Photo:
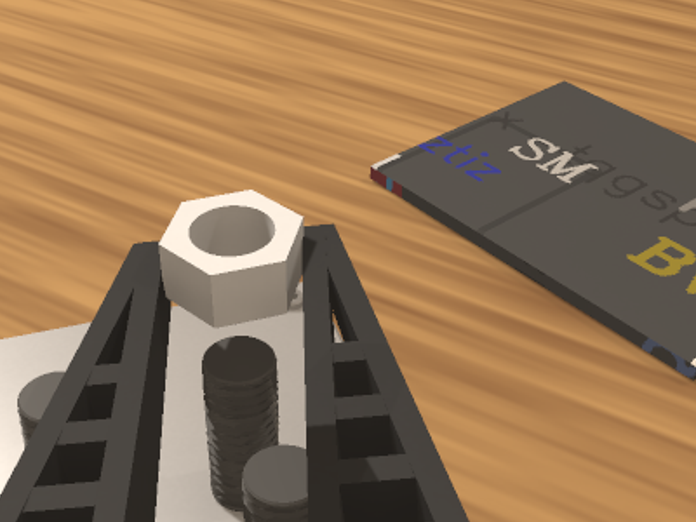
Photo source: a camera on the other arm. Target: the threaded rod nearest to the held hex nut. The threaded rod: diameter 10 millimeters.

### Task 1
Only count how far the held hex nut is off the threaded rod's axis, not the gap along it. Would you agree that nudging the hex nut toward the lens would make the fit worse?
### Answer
No
